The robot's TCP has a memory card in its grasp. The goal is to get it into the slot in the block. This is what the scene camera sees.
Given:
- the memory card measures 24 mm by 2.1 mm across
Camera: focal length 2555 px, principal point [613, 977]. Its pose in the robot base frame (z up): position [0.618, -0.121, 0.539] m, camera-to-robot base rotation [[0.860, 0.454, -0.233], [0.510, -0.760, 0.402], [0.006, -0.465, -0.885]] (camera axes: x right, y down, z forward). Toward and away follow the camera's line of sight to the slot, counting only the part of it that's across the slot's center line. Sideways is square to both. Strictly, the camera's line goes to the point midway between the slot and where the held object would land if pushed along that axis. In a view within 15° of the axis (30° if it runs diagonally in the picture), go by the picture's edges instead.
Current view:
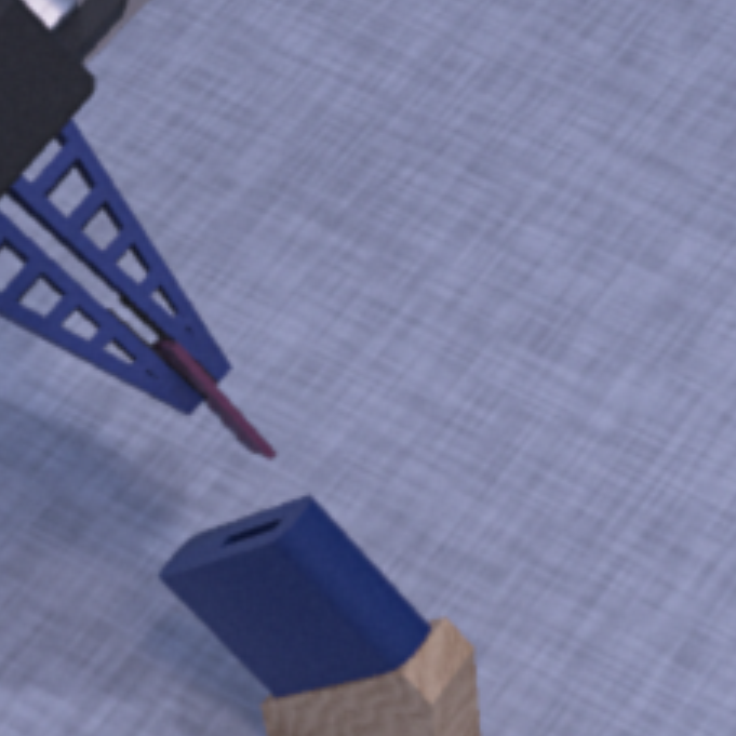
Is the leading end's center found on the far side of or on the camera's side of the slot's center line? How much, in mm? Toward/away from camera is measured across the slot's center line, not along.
Can't tell exactly from this view: probably between 1 mm to the far side and 13 mm to the far side. I'd look again from closer, or from another side.

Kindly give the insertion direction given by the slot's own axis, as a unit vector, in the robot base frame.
[0.72, 0.00, -0.69]

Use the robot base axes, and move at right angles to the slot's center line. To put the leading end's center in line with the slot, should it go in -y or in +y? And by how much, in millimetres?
16 mm -y

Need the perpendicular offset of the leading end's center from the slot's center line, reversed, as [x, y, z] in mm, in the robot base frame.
[0.3, -16.3, 0.3]

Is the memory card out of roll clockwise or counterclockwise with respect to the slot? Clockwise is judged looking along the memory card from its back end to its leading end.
clockwise

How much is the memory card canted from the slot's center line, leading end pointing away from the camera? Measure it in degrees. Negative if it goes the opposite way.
0

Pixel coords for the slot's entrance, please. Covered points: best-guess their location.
[250, 533]

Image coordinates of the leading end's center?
[262, 452]

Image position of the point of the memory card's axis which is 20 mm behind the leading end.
[201, 384]

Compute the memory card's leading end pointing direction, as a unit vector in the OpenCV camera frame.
[0.61, 0.66, 0.44]

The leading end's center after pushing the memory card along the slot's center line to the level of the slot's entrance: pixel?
[290, 483]
